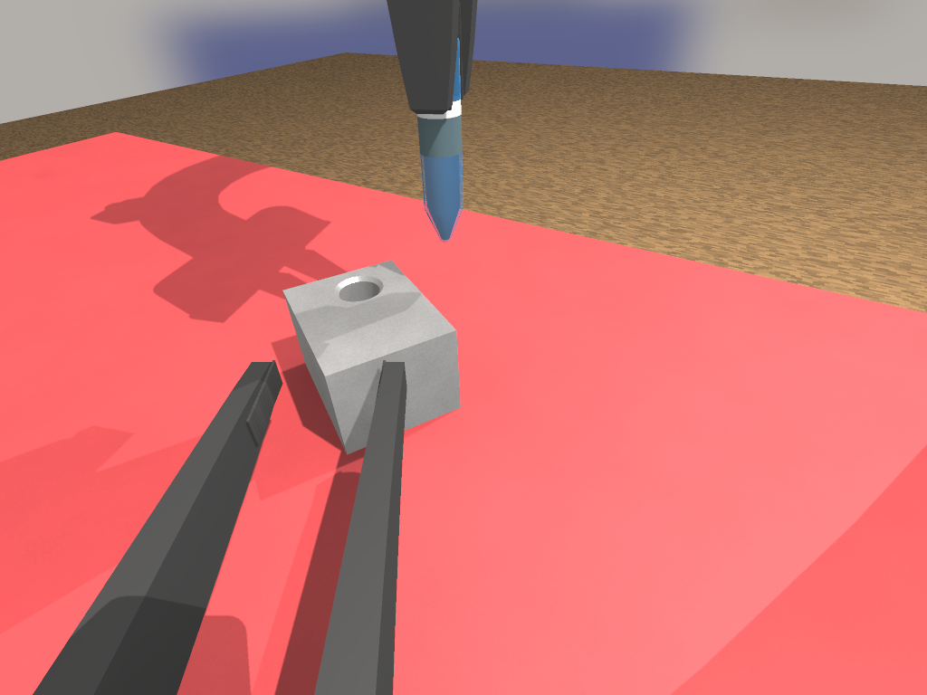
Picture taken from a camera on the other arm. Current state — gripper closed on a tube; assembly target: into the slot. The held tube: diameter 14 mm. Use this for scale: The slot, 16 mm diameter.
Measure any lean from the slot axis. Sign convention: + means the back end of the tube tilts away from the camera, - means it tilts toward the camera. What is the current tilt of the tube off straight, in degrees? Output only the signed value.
+1.7
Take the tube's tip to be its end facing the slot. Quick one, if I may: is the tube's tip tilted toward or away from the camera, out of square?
Toward
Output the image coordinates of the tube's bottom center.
x=445, y=240
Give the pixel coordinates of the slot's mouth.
x=358, y=288
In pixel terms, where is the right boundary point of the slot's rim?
x=379, y=285
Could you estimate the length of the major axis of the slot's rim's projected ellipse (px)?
41 px
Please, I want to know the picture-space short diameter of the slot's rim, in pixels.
20 px
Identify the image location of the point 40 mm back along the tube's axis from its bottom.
x=439, y=124
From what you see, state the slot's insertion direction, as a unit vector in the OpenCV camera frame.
[0.04, 0.78, 0.62]
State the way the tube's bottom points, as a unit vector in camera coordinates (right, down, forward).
[0.03, 0.80, 0.59]
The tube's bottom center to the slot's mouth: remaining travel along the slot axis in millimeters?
18 mm
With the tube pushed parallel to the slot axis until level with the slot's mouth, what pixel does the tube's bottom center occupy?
x=448, y=282
